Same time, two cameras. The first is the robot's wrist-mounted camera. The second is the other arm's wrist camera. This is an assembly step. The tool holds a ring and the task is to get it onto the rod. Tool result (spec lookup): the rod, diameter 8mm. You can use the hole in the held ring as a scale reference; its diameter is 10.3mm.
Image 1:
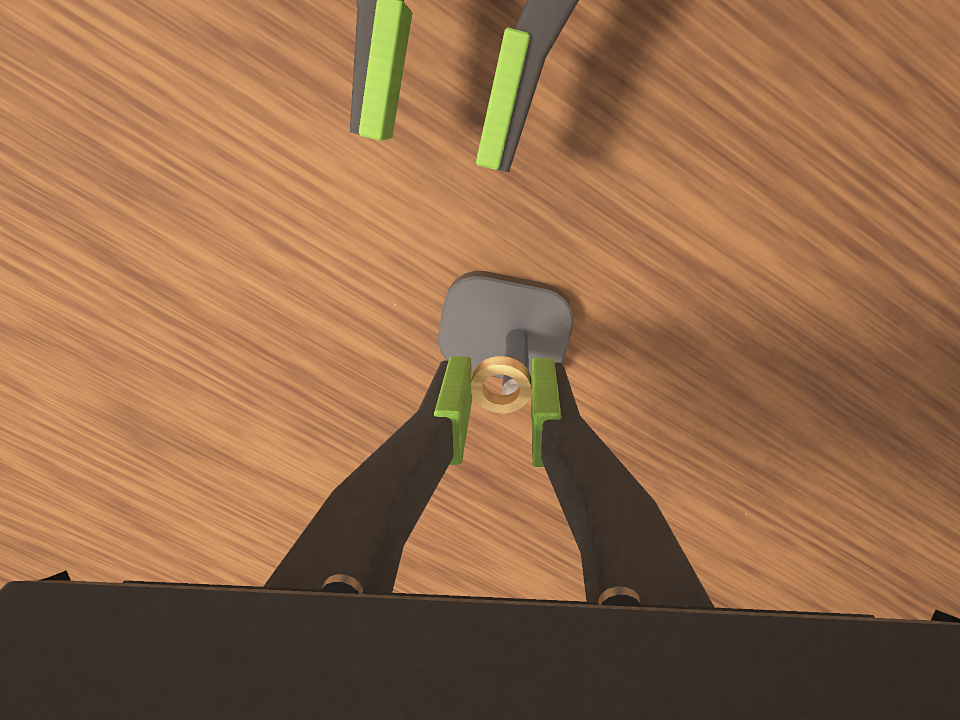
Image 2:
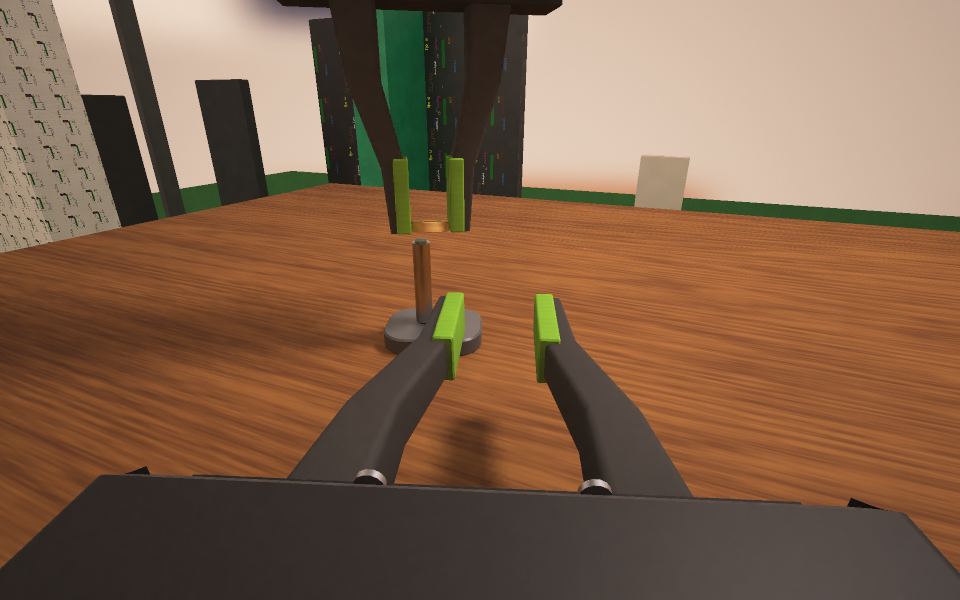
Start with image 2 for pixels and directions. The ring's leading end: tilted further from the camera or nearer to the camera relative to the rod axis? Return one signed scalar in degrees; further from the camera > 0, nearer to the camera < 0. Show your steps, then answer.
Leading end at (430, 231)
10 mm back along its center line: (429, 207)
If it were straight, that would be at (429, 208)
The difference has a component of 0.8 px further from the camera
At about 0.48 px/mm, that's 0.8 / 0.48 = 1.7 mm
Its back end leans asin(1.7 / 10) = 10° that way, so its leading end points nearer to the camera
Answer: -10
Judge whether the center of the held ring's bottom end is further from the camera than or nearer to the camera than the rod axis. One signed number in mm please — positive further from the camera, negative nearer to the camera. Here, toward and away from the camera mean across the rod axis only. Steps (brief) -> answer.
Image 2: leading end at (430, 231), rod at (420, 240)
Image 1: leading end at (501, 380), rod at (515, 392)
Let g be the gap along the axis, d the offset away from image 2's camera, and s the offset to the right in image 2
s ≈ 4.3 mm
In image 2 it looks 3.7 mm out along the axis: 0.96 g + 0.26 d = 3.7
In image 1 it looks -3.3 mm out along the axis: 0.47 g + 0.88 d - 0.04 s = -3.3
Solving: g = 5.6 mm, d = -6.6 mm
Answer: -6.6
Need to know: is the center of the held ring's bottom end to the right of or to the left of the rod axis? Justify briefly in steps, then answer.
Leading end at (430, 231), rod at (420, 240)
Gap along the axis ≈ 5.6 mm
Pushed straight on, it lands at (430, 243)
Its miss has a component of 9.6 px to the right
Scale that way ≈ 2.26 px/mm
Offset = 9.6 / 2.26 = 4.2 mm
Answer: Right
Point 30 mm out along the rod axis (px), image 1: (514, 451)
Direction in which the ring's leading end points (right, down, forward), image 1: [0.10, -0.57, 0.82]
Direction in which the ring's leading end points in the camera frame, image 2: [0.00, 0.97, 0.23]
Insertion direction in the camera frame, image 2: [0.00, 0.92, 0.39]
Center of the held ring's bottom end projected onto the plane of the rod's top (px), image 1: (502, 371)
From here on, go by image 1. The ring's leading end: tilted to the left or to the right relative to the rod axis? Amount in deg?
1° right
